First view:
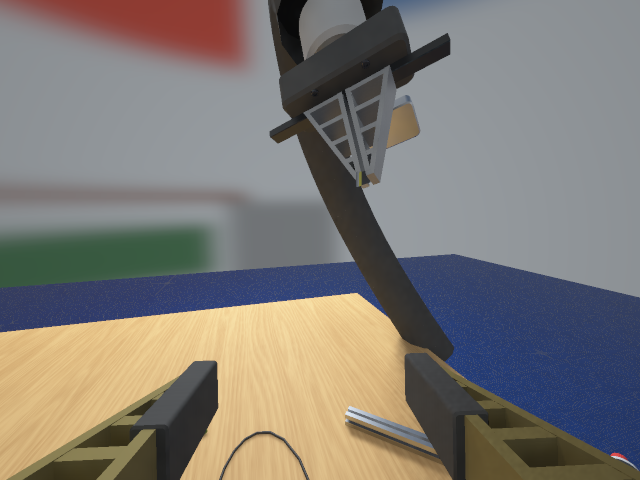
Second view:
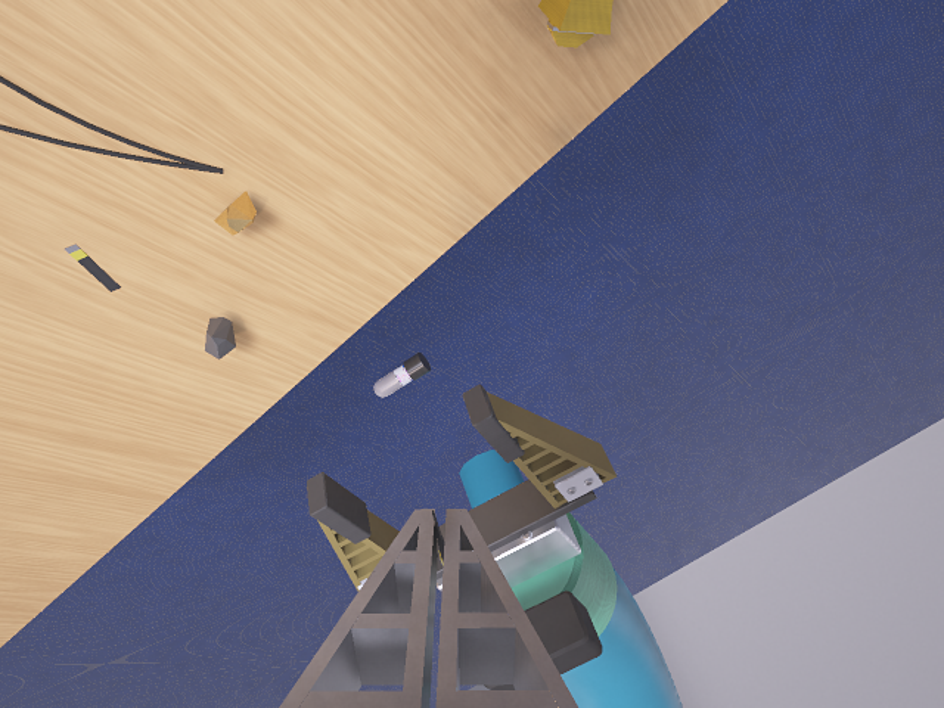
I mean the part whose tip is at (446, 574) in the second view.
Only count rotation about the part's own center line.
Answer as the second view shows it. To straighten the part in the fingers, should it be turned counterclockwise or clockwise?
Clockwise
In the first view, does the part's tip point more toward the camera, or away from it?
Toward
